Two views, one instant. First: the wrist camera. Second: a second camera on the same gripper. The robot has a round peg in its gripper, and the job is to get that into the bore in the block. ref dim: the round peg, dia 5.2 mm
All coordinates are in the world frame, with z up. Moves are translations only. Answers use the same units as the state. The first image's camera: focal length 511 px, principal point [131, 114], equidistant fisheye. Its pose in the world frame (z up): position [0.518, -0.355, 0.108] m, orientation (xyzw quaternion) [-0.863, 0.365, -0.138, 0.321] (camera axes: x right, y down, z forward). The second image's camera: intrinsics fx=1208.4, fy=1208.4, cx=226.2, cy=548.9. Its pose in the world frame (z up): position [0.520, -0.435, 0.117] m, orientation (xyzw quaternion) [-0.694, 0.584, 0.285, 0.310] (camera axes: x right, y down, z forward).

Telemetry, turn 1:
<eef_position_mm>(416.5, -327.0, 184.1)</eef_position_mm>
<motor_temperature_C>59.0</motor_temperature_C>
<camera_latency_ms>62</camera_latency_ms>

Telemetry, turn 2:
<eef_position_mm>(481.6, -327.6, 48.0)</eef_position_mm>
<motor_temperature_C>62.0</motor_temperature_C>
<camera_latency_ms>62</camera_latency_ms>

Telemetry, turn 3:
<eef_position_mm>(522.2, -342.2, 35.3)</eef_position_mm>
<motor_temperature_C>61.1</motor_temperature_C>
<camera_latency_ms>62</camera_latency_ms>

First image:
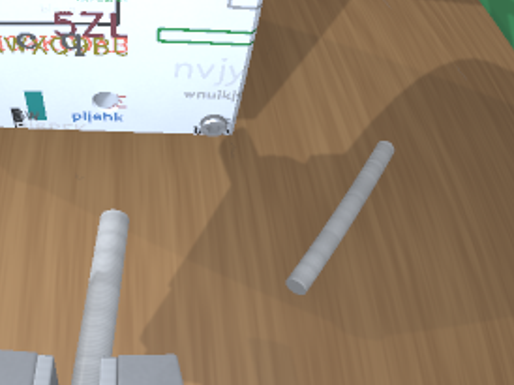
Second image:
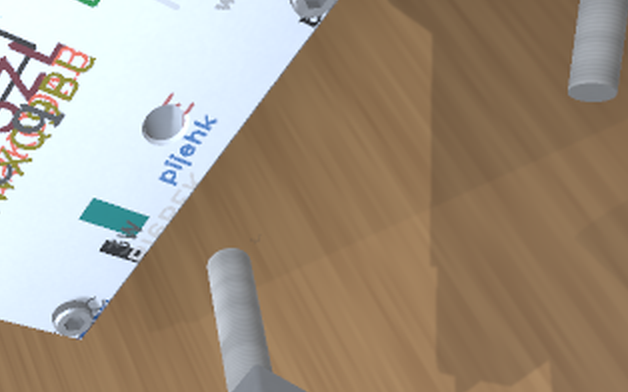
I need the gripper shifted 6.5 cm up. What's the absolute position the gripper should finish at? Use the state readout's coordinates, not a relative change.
(522.2, -342.2, 100.3)
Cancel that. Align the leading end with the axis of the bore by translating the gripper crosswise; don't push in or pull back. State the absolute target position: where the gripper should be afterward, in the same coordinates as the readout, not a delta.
(519.5, -339.2, 30.4)
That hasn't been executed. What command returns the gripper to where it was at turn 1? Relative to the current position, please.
(-105.7, 15.2, 148.8)
